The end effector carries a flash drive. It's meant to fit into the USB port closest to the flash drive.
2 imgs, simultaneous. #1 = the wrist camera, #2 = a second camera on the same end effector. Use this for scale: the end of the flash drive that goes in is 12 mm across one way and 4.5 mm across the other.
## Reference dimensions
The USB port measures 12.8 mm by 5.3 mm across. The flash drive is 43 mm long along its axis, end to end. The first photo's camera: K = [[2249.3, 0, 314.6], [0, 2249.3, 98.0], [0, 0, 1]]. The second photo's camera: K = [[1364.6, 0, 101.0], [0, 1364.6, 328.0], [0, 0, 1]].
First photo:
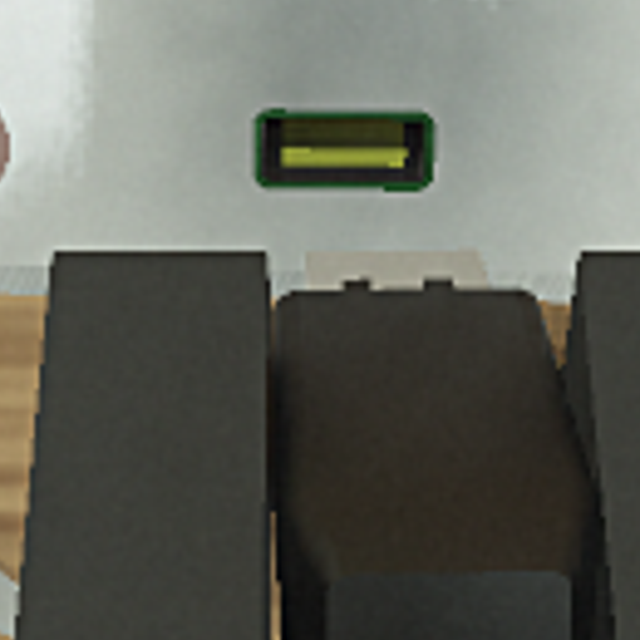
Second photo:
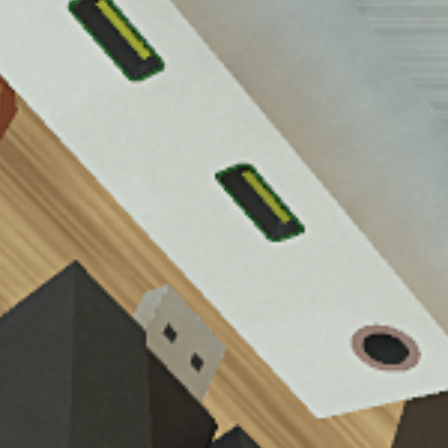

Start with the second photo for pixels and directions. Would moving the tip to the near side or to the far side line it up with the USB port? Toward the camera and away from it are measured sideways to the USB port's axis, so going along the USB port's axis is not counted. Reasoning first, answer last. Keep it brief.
The second photo: tip at [186, 319], USB port at [260, 203]
The first photo: tip at [391, 279], USB port at [343, 150]
Let g be the gap along the axis, d the offset away from the second photo's camera, and s the offset to the right in the second photo
s ≈ -2.6 mm
In the second photo it looks 16.9 mm out along the axis: 0.73 g + 0.68 d + 0.01 s = 16.9
In the first photo it looks 8.8 mm out along the axis: 0.36 g - 0.79 d + 0.49 s = 8.8
Solving: g = 24.6 mm, d = -1.5 mm
So: Far side

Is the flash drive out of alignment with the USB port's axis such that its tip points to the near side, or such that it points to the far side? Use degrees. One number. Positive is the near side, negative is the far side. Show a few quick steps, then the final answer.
If it were straight, the flash drive would be seen about 52° from end-on
It's seen about 51° from end-on
Its rear end leans 52 - 51 = 1° to the near side, so its tip points to the far side
So: -1

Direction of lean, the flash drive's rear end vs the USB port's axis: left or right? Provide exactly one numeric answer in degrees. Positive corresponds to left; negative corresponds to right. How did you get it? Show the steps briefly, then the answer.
Tip at [186, 319]
10 mm back along its center line: [158, 377]
If it were straight, that would be at [159, 379]
The difference has a component of 2.3 px left
At about 8.26 px/mm, that's 2.3 / 8.26 = 0.3 mm
Its rear end leans asin(0.3 / 10) = 2° that way, so its tip points right
So: 2

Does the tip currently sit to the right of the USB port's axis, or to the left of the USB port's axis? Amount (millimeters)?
2.6 mm left
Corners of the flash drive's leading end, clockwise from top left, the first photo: [302, 250], [481, 247], [479, 308], [302, 311]
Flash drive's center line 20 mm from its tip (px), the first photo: [414, 421]
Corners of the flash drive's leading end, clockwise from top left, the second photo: [144, 291], [169, 282], [228, 347], [202, 355]
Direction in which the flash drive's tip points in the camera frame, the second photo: [0.38, -0.70, 0.60]
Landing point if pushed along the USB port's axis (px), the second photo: [245, 188]
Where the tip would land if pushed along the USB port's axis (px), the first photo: [381, 147]

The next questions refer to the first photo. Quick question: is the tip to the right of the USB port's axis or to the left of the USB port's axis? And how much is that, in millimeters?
3.0 mm right
